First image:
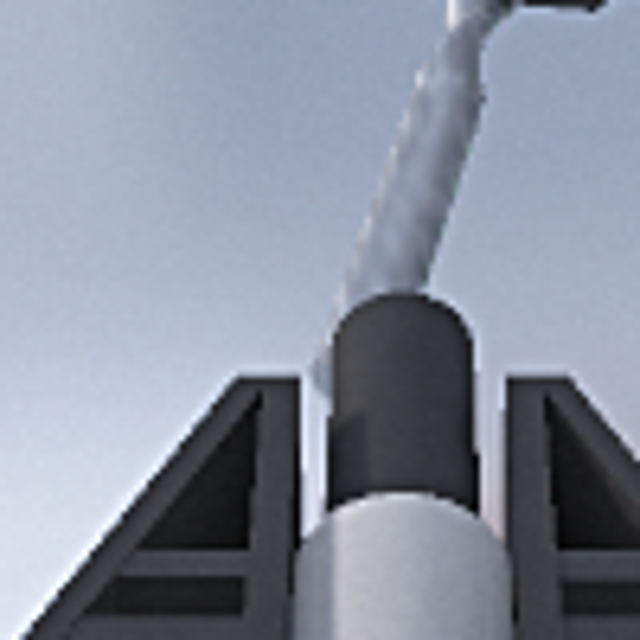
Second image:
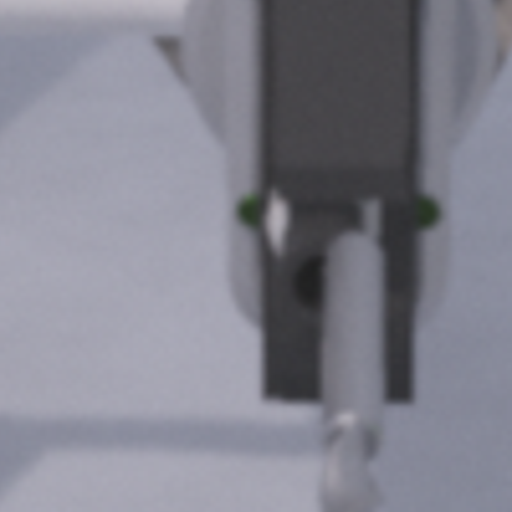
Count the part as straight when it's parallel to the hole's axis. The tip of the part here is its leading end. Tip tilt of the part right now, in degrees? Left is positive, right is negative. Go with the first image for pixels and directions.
+11.5°
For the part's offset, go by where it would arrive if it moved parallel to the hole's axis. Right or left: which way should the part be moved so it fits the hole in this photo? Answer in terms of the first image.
right
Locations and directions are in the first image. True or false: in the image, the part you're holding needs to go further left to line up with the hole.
False
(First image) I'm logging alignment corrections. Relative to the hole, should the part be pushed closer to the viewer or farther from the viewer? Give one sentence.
It should be pushed closer to the viewer.
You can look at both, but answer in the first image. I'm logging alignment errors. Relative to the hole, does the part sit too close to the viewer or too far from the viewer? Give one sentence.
It sits too far from the viewer.
